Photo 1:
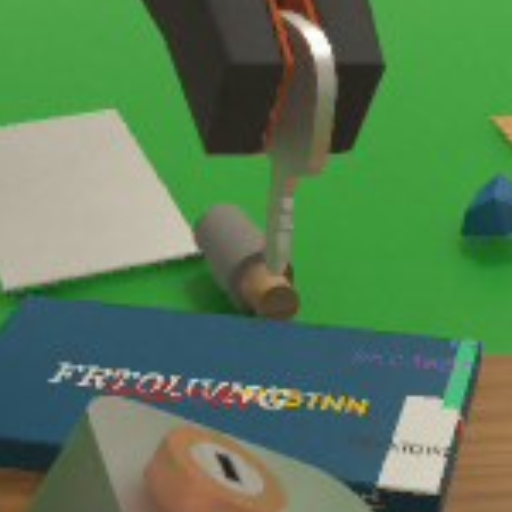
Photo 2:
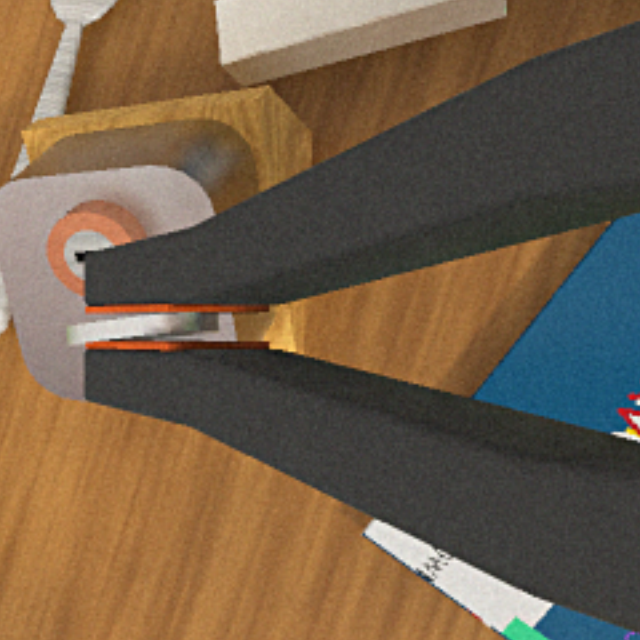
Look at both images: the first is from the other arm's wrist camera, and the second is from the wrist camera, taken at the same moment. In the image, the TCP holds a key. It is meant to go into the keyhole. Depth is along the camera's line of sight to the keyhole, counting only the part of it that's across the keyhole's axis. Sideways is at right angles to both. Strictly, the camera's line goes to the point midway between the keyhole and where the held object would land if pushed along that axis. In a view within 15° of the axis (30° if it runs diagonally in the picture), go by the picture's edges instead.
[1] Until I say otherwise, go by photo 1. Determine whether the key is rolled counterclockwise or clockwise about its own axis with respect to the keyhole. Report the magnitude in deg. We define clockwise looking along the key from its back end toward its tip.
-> 6.7° counterclockwise
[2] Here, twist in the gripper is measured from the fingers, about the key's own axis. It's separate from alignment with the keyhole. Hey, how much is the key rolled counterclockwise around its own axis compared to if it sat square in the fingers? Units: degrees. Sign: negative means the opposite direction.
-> 6.7
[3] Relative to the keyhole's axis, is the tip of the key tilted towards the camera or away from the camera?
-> Away
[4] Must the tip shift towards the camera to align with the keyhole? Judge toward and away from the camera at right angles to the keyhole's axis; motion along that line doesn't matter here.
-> Yes
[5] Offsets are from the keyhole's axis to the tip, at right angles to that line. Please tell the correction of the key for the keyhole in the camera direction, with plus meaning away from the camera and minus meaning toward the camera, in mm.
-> -29.2 mm
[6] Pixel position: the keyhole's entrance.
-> (227, 467)
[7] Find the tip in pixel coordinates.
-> (275, 274)
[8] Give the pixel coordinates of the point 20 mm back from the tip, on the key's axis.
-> (286, 156)
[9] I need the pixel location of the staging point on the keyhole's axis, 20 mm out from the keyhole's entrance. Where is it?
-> (298, 359)
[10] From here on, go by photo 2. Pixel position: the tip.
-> (206, 328)
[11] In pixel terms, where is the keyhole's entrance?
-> (91, 256)
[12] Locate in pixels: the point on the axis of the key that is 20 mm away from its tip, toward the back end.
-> (164, 329)
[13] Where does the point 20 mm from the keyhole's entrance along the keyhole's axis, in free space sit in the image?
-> (52, 298)
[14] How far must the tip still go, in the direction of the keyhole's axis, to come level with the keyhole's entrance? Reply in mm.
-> 21.2 mm
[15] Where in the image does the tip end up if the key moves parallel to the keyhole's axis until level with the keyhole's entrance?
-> (238, 279)
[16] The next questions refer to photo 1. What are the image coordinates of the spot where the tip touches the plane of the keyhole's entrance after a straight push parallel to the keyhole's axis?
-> (210, 377)
